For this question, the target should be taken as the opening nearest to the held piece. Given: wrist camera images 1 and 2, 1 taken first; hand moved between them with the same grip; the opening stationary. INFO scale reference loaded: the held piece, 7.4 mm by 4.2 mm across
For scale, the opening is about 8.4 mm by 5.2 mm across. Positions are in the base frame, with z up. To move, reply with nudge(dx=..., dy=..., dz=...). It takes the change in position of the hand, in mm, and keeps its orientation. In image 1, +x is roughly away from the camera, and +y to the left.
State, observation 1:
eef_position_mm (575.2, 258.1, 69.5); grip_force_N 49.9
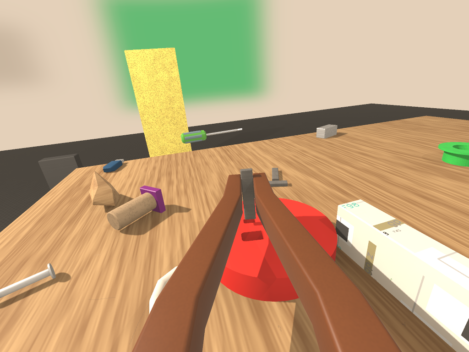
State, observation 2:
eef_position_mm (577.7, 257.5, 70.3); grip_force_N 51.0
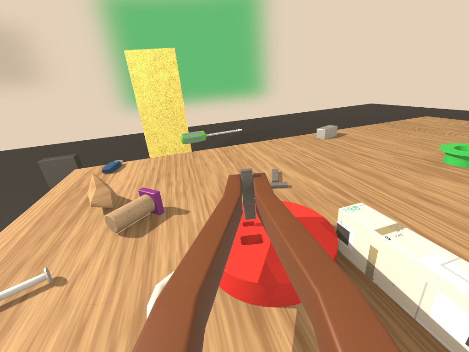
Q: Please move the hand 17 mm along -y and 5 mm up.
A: nudge(dx=0.0, dy=-17.0, dz=5.0)
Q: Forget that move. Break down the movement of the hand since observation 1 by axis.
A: (2.5, -0.6, 0.8)
